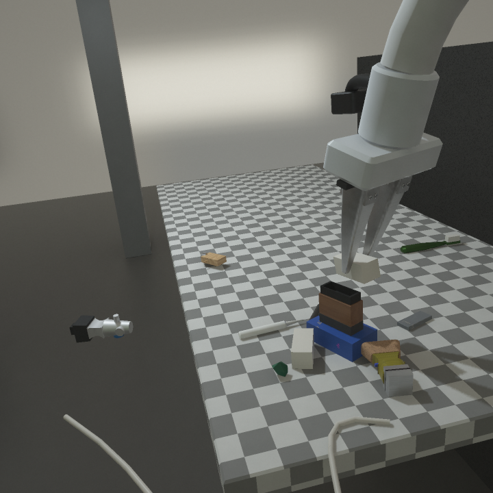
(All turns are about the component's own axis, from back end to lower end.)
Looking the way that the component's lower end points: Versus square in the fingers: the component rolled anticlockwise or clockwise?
Clockwise

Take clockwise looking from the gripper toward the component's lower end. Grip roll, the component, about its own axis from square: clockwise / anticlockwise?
Clockwise

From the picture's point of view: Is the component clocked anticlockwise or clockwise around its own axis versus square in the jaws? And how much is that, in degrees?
Clockwise, 12°
